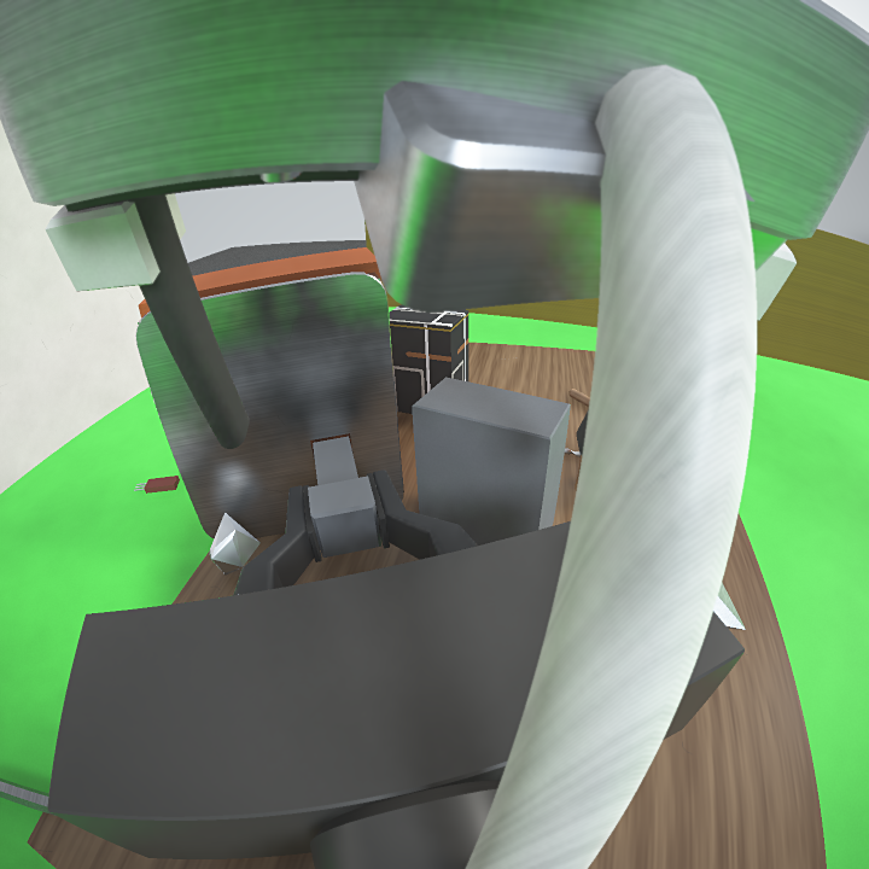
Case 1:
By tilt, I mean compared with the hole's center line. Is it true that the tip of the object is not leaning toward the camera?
No
